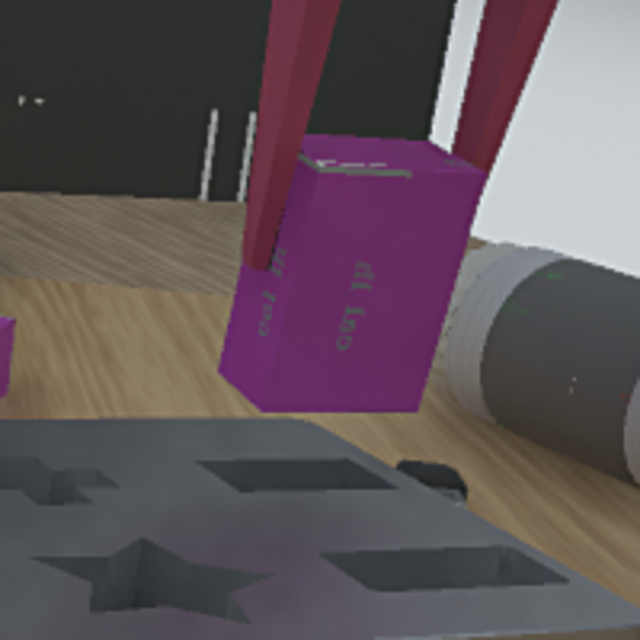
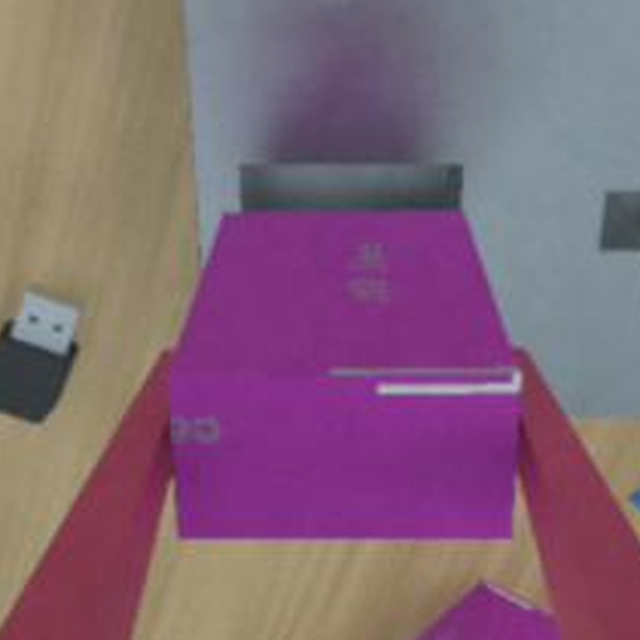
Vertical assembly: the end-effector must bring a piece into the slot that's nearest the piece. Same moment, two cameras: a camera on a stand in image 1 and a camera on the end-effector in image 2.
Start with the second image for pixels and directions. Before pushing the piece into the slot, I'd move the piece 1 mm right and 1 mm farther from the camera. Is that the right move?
No. Tilt the piece's tail end 8° farther from the camera, pivoting on its leading end. Then make that move, and slide it straight in.
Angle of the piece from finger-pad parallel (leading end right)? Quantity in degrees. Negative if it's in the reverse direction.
0
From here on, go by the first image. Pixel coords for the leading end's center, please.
(317, 392)
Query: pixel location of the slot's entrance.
(296, 474)
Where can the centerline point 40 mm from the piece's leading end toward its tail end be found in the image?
(367, 197)
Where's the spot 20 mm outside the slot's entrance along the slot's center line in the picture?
(312, 381)
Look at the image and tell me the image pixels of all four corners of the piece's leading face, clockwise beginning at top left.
(217, 372), (369, 373), (417, 412), (261, 413)
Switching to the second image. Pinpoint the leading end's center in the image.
(344, 271)
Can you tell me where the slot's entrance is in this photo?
(350, 220)
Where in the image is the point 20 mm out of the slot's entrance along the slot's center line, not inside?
(351, 283)
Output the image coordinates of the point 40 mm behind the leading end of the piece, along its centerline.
(343, 415)
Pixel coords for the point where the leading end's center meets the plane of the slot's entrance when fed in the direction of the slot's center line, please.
(343, 217)
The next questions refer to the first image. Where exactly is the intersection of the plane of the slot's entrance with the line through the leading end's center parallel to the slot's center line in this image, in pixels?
(302, 475)
